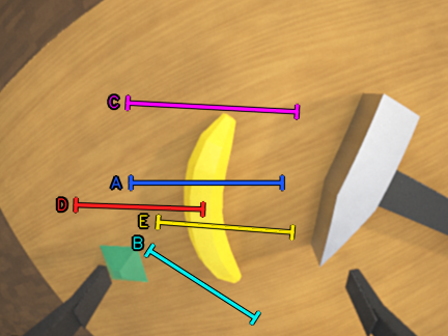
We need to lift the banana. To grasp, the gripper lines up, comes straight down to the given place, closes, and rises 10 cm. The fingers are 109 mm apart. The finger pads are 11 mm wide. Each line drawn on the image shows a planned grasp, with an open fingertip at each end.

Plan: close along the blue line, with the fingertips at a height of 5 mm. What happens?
It's held firmly, and lifts cleanly.
